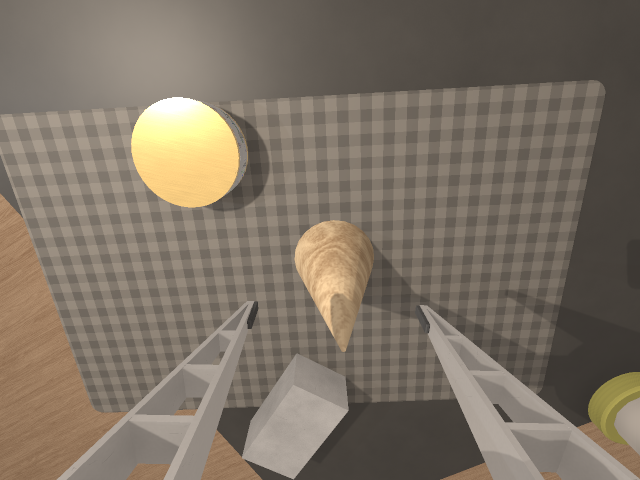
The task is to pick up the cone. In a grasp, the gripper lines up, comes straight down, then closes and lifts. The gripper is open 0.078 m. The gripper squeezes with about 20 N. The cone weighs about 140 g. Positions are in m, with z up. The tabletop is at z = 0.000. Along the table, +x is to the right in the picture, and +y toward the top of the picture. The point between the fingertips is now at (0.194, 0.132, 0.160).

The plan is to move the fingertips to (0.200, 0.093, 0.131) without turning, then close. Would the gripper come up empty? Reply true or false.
false

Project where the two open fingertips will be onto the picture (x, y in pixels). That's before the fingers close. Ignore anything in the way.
(279, 337) and (405, 340)

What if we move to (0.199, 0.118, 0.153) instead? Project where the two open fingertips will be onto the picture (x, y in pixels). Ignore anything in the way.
(271, 321) and (418, 324)

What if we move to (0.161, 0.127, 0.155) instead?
(195, 309) and (347, 312)
